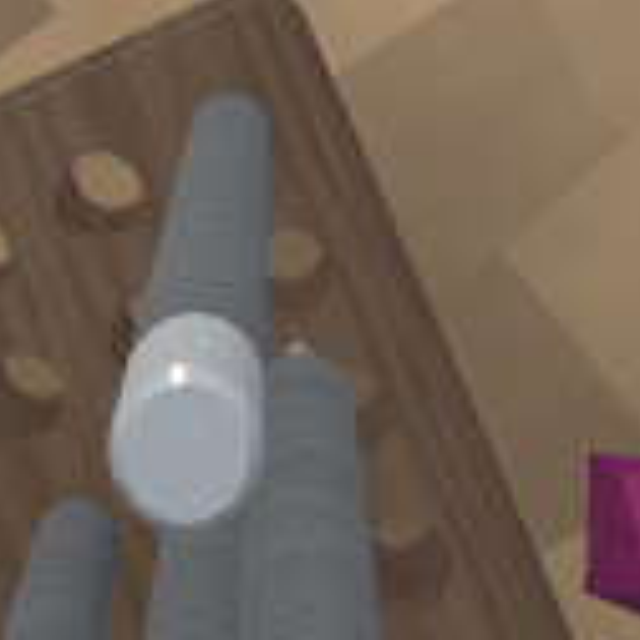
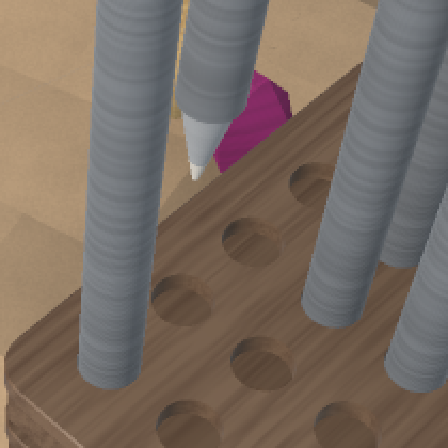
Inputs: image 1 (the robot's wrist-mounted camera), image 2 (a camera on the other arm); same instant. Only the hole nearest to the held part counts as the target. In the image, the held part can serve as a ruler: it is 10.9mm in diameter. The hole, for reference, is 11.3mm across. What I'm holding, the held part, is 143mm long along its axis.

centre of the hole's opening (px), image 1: (286, 276)
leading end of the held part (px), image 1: (297, 348)
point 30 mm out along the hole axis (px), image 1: (288, 347)
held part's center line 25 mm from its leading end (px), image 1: (301, 436)
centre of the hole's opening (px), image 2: (183, 300)
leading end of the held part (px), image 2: (195, 177)
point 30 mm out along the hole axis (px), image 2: (199, 190)
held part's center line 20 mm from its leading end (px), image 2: (212, 87)
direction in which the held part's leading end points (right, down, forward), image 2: [-0.03, 0.54, 0.84]
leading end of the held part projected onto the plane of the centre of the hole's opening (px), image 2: (178, 296)
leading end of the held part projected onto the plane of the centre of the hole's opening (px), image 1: (295, 272)
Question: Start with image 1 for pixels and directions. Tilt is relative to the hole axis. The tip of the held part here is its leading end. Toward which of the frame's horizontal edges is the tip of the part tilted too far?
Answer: Toward the top edge
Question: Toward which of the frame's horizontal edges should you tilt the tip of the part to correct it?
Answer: Toward the bottom edge
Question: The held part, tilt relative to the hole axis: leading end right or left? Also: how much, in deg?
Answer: 0°
